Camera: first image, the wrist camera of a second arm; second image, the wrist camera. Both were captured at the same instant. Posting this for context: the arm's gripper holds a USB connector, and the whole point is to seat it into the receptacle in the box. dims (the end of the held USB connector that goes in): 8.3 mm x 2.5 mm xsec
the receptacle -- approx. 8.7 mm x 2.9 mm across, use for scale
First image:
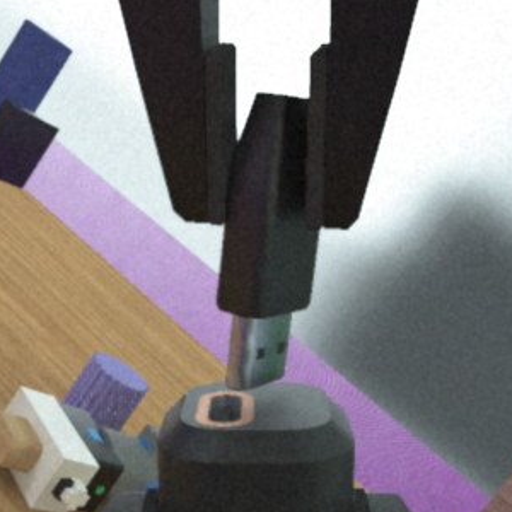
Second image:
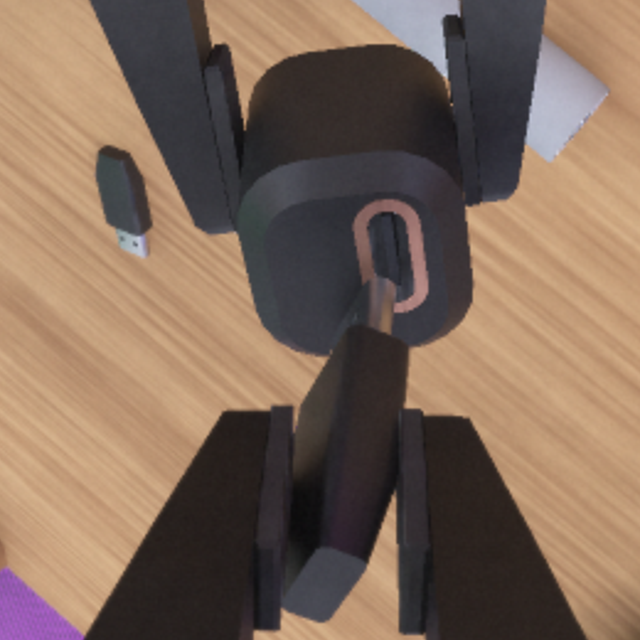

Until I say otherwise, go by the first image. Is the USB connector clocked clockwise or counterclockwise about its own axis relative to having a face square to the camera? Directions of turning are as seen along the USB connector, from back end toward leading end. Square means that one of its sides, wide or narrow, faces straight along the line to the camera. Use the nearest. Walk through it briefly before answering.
Across its leading end, its midline runs from [244, 378] to [266, 385]
Square to the camera, that would run from [241, 380] to [268, 383]
So it's rolled about 30° clockwise
Final answer: Clockwise
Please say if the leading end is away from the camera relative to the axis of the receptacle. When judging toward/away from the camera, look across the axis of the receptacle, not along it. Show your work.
The first image: leading end at [255, 382], receptacle at [225, 408]
The second image: leading end at [364, 314], receptacle at [391, 257]
Let g be the gap along the axis, d the offset away from the first image's camera, and s the offset to the right in the first image
s ≈ 2.7 mm
In the first image it looks 2.4 mm out along the axis: 0.96 g + 0.29 d - 0.01 s = 2.4
In the second image it looks 4.2 mm out along the axis: 0.6 g + 0.79 d + 0.07 s = 4.2
Solving: g = 1.3 mm, d = 4.1 mm
Final answer: Yes
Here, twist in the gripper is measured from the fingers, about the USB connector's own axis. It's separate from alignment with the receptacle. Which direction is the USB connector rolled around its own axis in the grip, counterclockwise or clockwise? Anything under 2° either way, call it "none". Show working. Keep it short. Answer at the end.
Across its leading end, its midline runs from [244, 378] to [266, 385]
Square in the fingers, that would run from [242, 380] to [268, 384]
So it's rolled about 23° clockwise
Final answer: Clockwise
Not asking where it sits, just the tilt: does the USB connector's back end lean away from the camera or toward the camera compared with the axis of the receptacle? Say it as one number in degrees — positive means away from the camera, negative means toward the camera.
-1
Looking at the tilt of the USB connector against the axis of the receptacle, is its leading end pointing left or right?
Left
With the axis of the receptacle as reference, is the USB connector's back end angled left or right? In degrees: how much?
Right, 7°
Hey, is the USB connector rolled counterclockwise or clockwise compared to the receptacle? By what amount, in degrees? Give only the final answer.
Clockwise, 32°
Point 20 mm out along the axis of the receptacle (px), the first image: [223, 180]
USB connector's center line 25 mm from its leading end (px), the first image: [288, 105]
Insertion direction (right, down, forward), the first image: [0.00, 0.97, 0.24]
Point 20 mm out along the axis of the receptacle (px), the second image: [403, 449]
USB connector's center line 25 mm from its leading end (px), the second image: [324, 574]
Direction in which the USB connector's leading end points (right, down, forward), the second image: [0.09, -0.59, 0.80]
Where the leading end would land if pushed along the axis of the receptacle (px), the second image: [363, 303]
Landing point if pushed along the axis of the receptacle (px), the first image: [255, 395]
